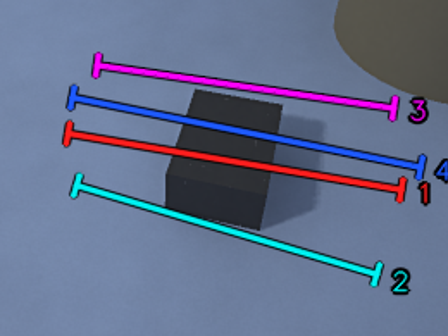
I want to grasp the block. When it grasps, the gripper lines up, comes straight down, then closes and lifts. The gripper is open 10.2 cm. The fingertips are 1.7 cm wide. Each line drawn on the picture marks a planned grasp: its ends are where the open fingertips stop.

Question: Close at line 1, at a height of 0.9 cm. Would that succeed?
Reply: Yes.
